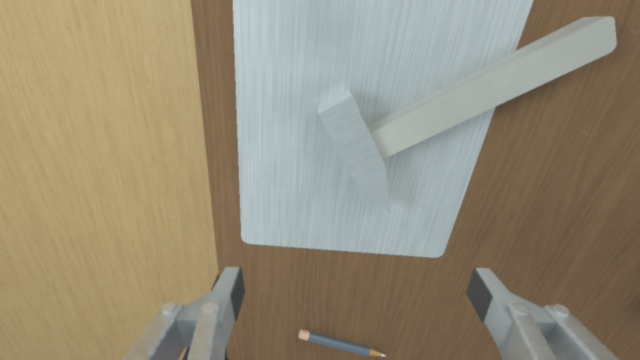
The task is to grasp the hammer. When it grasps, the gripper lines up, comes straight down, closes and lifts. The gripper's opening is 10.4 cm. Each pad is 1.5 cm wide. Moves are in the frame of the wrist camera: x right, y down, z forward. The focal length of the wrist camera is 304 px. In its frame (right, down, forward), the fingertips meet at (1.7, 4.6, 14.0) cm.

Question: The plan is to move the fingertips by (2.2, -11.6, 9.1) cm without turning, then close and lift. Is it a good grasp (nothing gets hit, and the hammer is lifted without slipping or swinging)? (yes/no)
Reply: no
